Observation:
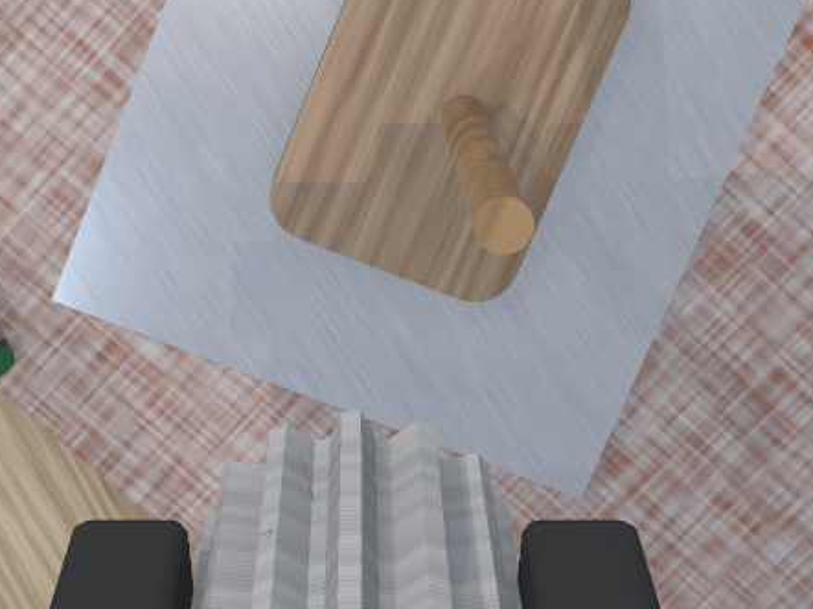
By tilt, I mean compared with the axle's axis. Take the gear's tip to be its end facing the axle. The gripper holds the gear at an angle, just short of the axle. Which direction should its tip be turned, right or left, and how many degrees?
Left, 3 degrees
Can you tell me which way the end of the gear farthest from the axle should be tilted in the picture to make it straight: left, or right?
Right
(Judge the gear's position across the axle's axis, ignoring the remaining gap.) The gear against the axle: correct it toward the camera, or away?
away
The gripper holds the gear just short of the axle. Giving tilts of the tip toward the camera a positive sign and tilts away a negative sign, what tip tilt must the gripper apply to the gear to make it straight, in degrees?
-14°
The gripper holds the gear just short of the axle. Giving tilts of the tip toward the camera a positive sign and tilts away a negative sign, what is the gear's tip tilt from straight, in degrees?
+14°
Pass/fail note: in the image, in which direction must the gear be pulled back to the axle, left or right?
Right
